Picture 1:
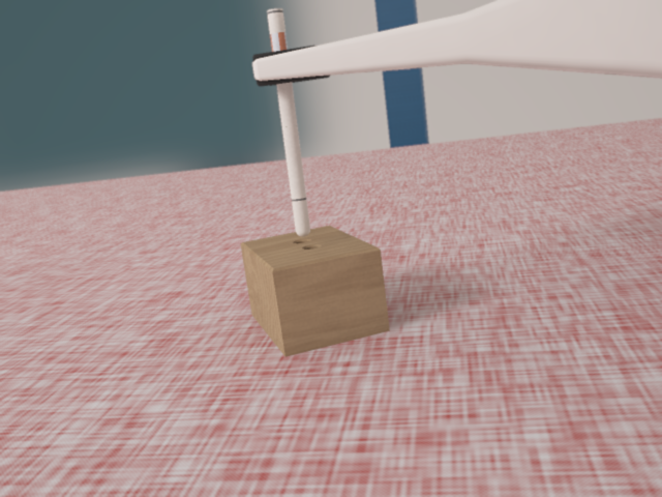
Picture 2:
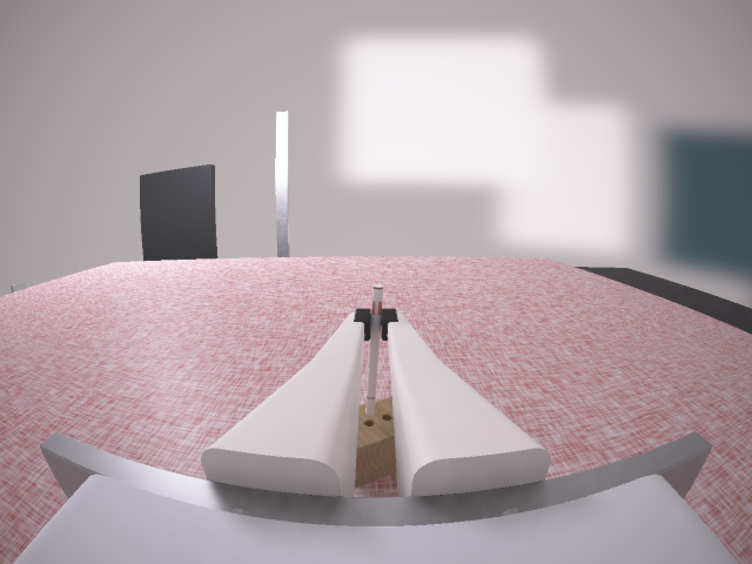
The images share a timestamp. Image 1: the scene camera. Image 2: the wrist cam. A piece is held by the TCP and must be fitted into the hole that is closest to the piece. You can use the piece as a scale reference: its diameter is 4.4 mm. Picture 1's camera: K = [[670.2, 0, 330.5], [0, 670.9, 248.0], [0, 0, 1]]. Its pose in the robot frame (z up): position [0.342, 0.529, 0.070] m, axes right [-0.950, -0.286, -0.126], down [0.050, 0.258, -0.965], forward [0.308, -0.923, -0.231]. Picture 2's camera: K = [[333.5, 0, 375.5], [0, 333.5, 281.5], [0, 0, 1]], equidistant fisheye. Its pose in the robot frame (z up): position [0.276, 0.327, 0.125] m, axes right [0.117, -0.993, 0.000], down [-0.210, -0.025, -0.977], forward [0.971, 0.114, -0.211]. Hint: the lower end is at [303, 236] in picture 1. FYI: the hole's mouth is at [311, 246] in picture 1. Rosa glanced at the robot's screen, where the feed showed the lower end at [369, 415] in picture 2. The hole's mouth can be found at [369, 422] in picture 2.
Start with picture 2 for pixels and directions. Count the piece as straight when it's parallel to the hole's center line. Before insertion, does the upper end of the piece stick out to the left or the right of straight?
right
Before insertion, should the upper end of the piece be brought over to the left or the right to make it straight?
left
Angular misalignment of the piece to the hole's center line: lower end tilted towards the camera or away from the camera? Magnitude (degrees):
0°
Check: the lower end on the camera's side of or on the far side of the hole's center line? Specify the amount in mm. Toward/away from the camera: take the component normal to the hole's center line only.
far side, 1.9 mm
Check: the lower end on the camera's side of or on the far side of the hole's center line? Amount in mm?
far side, 1.9 mm
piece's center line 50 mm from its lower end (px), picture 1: [281, 64]
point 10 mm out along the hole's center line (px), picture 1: [307, 214]
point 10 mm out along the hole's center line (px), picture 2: [369, 406]
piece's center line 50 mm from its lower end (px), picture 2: [376, 319]
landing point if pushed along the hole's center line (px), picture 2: [369, 420]
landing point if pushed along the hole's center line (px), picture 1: [305, 247]
